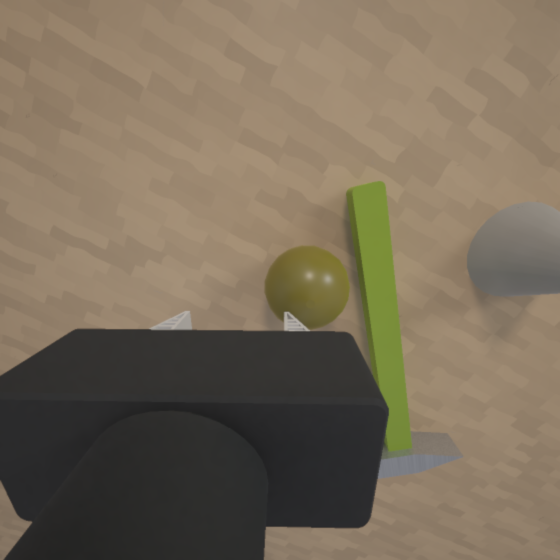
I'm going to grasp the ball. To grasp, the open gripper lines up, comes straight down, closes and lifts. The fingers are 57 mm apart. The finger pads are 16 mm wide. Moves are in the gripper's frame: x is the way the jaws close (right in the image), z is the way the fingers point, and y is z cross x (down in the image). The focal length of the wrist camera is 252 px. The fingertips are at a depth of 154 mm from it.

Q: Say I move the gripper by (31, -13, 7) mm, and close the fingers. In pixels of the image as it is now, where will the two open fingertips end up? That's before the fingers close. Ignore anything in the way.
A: (242, 299) and (334, 300)

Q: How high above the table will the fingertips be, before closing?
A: 50 mm

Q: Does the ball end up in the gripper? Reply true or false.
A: false

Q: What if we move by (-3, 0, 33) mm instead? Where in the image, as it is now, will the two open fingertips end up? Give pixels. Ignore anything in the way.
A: (203, 301) and (280, 302)

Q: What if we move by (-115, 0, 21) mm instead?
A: (37, 306) and (118, 307)

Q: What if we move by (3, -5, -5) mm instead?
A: (193, 319) and (289, 320)

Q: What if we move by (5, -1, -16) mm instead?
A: (190, 336) and (293, 337)

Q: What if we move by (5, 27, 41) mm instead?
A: (219, 328) and (290, 329)

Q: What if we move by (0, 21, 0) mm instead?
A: (194, 351) and (283, 353)
